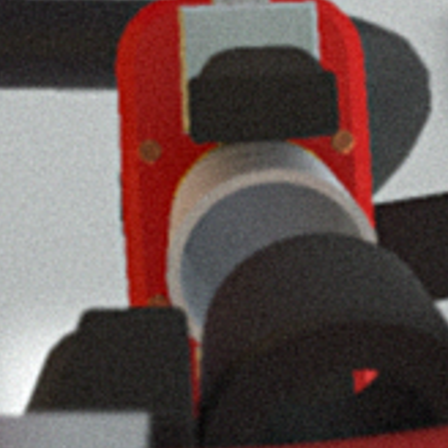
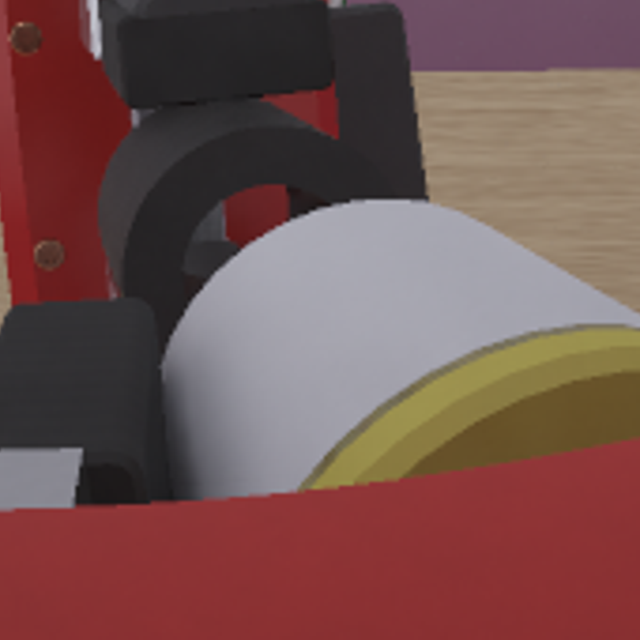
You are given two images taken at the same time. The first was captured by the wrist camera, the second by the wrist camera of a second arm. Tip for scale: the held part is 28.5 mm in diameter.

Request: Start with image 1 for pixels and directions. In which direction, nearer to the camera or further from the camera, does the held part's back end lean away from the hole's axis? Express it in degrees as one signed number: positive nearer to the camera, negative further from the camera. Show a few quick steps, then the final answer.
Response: If it were straight, the held part would be seen about 25° from end-on
It's seen about 23° from end-on
Its back end leans 25 - 23 = 2° nearer to the camera, so its leading end points further from the camera
Answer: 2

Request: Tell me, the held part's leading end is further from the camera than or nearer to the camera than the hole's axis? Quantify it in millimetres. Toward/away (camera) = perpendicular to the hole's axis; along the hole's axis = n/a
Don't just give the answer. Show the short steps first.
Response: Image 1: leading end at [318, 342], hole at [275, 273]
Image 2: leading end at [271, 271], hole at [368, 402]
Let g be the gap along the axis, d the offset away from image 1's camera, and s the offset to the right in image 1
s ≈ 2.4 mm
In image 1 it looks 9.9 mm out along the axis: 0.33 g + 0.94 d - 0.03 s = 9.9
In image 2 it looks 15.6 mm out along the axis: 0.51 g + 0.63 d + 0.58 s = 15.6
Solving: g = 26.1 mm, d = 1.5 mm
Answer: further, 1.5 mm

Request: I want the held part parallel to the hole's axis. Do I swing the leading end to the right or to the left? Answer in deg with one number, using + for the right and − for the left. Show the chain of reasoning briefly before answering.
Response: Leading end at [318, 342]
20 mm back along its center line: [340, 416]
If it were straight, that would be at [348, 417]
The difference has a component of 7.0 px to the left
At about 10.07 px/mm, that's 7.0 / 10.07 = 0.7 mm
Its back end leans asin(0.7 / 20) = 2° that way, so its leading end points to the right
Answer: -2

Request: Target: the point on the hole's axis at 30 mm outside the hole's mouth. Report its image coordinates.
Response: [301, 351]

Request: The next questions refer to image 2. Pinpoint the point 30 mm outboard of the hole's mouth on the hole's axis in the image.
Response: [270, 284]

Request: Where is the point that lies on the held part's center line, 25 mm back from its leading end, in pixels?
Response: [222, 214]

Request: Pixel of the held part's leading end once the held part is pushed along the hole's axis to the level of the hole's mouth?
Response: [359, 373]

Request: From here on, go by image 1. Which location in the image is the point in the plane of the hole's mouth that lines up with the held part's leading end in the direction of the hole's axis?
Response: [292, 276]

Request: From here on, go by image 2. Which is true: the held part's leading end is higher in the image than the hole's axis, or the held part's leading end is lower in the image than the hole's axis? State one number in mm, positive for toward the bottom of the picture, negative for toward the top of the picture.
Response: -2.6
